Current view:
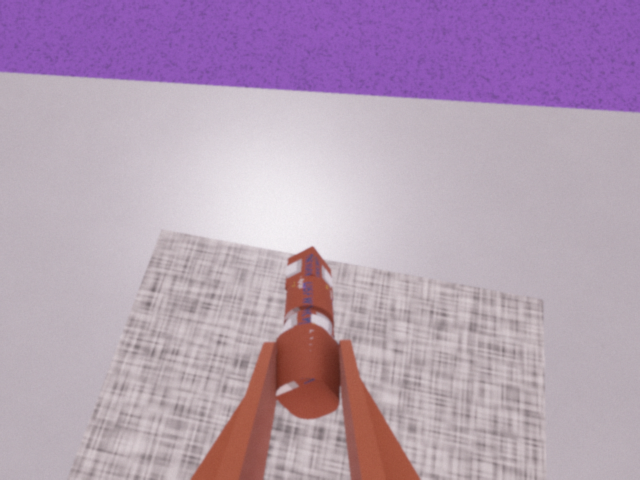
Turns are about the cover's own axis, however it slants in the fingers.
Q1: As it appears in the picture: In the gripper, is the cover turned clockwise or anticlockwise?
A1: anticlockwise
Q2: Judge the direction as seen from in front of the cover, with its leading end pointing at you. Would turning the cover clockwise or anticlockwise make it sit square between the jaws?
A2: anticlockwise
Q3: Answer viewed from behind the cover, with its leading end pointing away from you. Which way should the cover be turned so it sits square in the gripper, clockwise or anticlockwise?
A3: clockwise
